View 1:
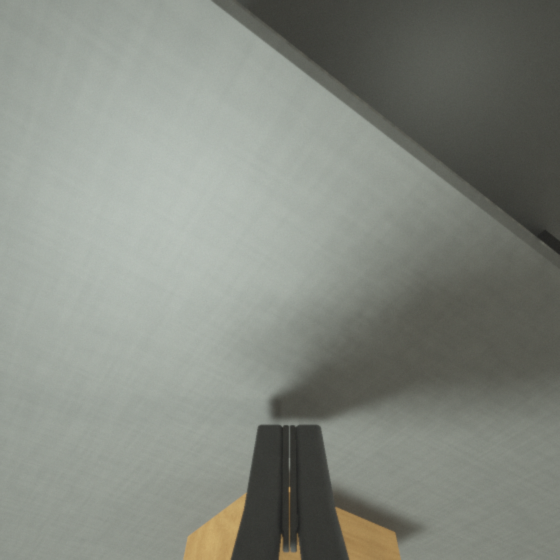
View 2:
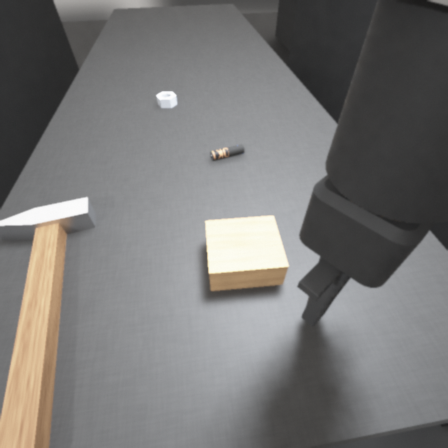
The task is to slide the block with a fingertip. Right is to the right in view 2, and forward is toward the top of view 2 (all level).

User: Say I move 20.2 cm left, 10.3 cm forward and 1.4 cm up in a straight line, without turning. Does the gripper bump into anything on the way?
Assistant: Yes
